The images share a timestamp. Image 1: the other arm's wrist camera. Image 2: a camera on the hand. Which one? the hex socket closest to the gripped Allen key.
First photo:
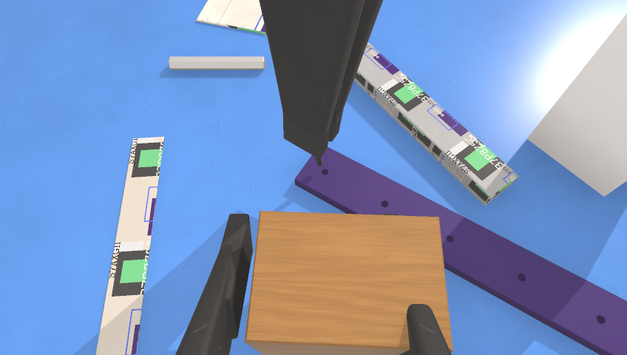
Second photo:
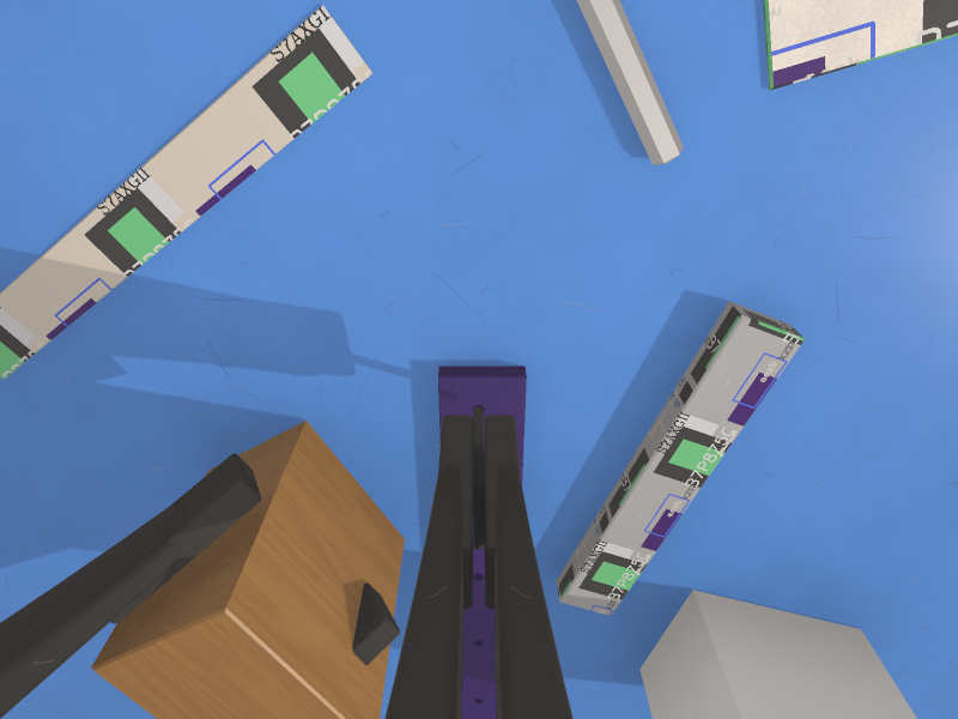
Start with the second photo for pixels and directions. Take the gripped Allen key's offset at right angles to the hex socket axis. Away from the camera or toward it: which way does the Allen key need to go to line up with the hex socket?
away
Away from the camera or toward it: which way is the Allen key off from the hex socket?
toward
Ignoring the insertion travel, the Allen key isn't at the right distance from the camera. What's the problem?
It's too close to the camera.
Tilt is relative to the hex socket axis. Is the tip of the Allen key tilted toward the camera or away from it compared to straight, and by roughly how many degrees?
Away from the camera, 8°
